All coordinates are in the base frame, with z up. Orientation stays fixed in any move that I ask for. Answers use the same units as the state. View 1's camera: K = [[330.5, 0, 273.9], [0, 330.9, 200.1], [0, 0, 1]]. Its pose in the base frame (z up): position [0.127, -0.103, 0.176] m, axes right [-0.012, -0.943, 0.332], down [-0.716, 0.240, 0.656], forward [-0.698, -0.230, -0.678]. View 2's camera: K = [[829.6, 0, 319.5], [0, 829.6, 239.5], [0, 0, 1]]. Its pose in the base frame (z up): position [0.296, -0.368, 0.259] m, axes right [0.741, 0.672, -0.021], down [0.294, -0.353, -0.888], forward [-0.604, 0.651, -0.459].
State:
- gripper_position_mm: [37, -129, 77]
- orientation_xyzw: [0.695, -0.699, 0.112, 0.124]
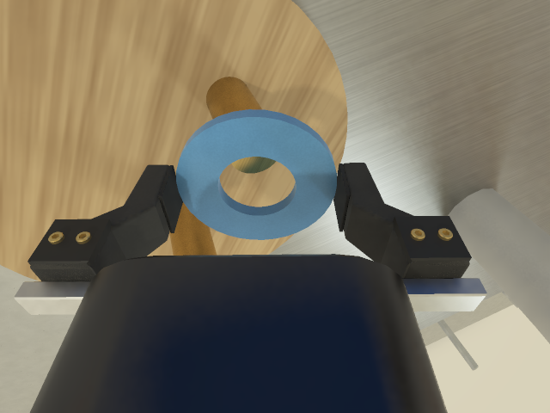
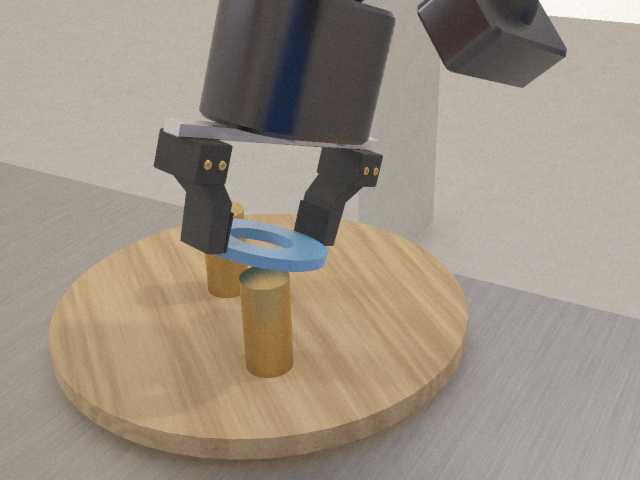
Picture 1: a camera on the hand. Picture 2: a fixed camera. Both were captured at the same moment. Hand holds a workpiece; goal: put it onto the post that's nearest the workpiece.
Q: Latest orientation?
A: [0.695, -0.699, 0.112, 0.124]
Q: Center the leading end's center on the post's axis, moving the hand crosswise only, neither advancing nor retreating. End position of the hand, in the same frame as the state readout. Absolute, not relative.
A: [43, -132, 77]
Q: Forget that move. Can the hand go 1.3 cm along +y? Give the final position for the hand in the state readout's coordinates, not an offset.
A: [37, -116, 77]
